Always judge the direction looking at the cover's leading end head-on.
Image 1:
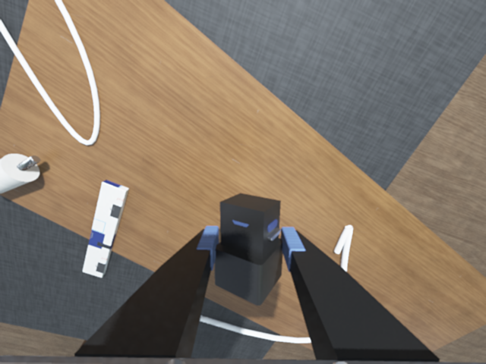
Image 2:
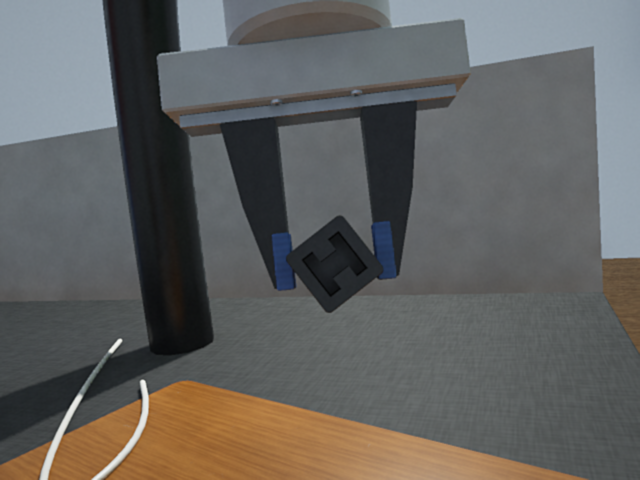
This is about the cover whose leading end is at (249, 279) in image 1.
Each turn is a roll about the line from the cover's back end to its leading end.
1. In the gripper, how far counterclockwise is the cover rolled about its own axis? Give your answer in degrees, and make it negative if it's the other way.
+32
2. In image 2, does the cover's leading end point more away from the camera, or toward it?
toward
